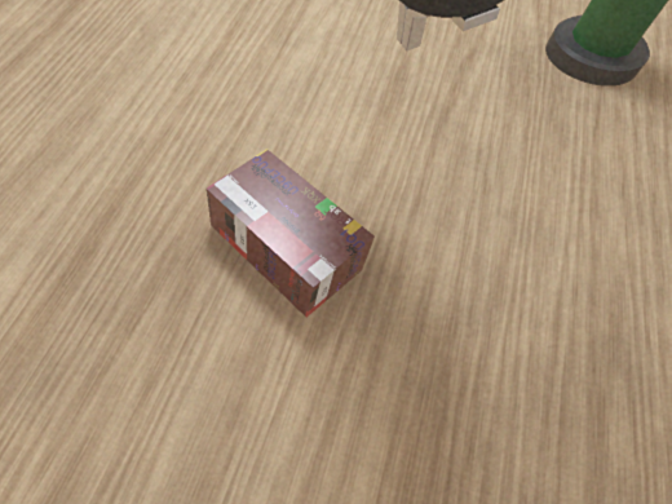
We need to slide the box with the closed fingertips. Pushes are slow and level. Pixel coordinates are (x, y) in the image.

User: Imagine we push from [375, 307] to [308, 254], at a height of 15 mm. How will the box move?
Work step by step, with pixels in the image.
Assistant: In the image, it goes mostly left.
The center of mass is at [286, 230]. Projected to the push's height, it's at [285, 236].
The push's line passes through the center of mass.
Pushing left, through the center of mass, slides it with almost no turn.
Answer: It slides along with almost no turn.
